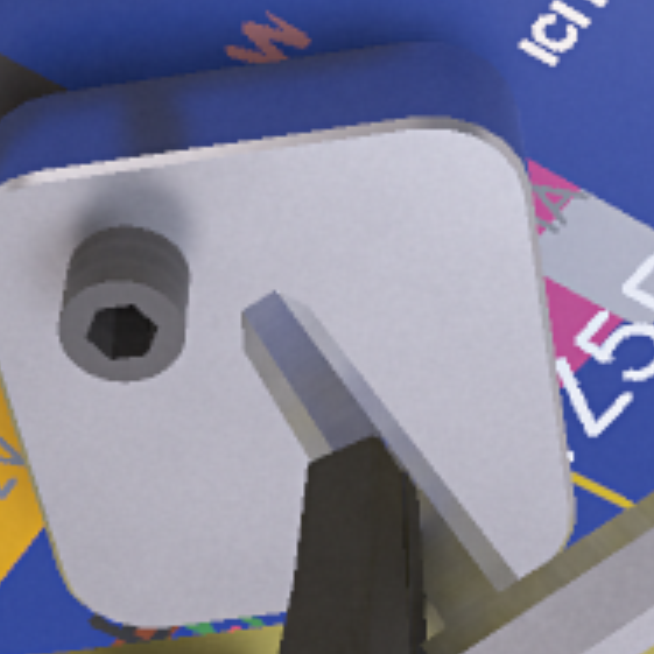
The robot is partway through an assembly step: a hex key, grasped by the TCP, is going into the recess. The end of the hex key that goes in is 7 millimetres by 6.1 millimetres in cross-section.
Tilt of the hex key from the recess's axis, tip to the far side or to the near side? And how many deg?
23 degrees to the far side
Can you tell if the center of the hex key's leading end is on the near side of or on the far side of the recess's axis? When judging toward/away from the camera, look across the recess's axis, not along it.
near side
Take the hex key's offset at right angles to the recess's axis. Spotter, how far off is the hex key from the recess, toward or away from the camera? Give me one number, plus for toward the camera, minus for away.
+15.5 mm
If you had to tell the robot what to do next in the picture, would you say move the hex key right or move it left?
I'd say move it left.
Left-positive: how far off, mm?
-14.4 mm
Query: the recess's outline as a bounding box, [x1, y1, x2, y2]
[86, 304, 157, 359]
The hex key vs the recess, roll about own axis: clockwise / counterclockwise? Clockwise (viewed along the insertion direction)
counterclockwise
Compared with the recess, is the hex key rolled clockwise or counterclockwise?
counterclockwise
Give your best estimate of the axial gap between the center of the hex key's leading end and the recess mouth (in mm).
17.3
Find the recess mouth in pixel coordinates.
x=121, y=332
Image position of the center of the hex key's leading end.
x=274, y=326
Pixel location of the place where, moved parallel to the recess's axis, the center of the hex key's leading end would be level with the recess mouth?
x=277, y=216
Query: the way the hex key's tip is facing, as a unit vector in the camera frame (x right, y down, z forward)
[-0.21, -0.14, 0.97]
